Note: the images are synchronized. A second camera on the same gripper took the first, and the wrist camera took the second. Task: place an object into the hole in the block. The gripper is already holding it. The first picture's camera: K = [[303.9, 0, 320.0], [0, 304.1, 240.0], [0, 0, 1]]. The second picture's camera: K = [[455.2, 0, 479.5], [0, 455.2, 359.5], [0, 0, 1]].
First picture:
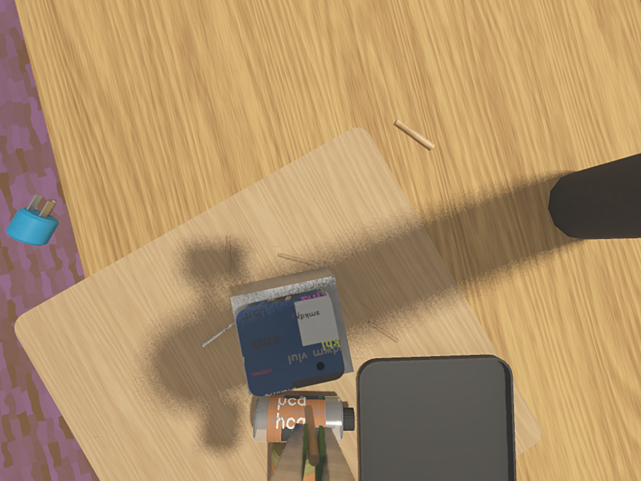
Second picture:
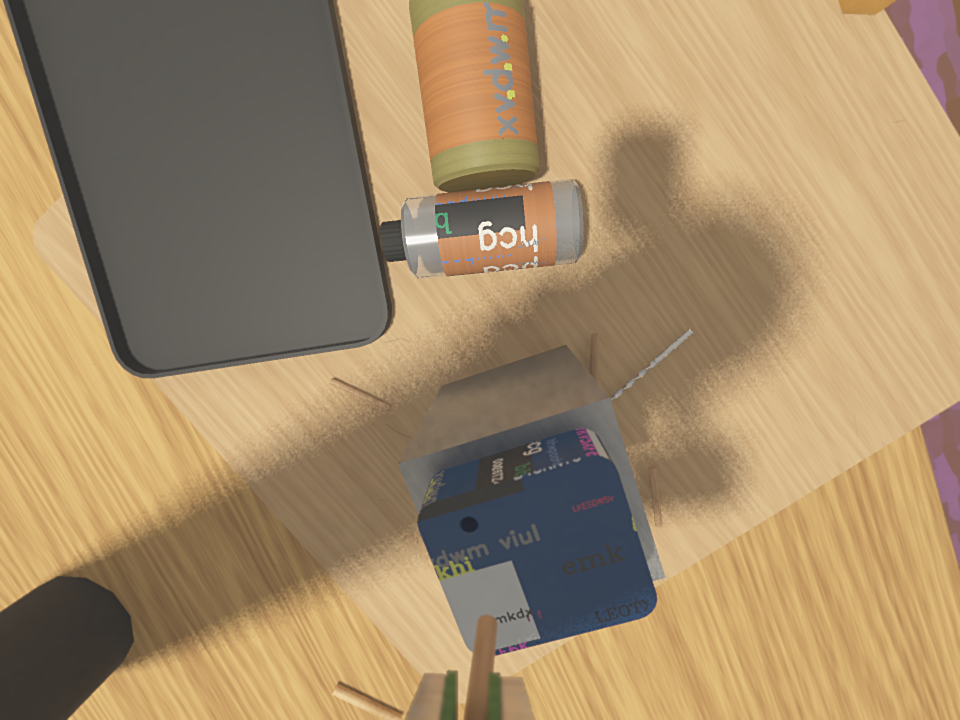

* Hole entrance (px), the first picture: [320, 366]
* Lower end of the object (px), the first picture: [308, 409]
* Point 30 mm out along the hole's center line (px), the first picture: [322, 388]
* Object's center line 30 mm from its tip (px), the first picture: [312, 448]
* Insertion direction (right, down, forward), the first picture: [-0.04, 0.03, 1.00]
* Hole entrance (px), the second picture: [469, 525]
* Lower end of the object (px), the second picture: [487, 623]
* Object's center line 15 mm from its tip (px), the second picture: [479, 695]
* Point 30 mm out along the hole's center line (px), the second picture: [458, 598]
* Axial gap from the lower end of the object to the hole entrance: 0.042 m
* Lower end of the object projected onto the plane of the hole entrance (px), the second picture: [493, 511]
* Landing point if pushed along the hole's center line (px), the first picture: [308, 372]
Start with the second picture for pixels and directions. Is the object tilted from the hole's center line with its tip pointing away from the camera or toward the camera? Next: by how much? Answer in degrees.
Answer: Toward, 2°
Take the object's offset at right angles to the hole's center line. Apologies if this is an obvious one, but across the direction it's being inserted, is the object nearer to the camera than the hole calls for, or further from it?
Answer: nearer
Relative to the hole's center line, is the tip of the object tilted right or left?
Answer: Right
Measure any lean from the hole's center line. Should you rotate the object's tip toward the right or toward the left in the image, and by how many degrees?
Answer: Toward the left, 3°
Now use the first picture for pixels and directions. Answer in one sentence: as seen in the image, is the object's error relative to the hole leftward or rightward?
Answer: Its error is leftward.
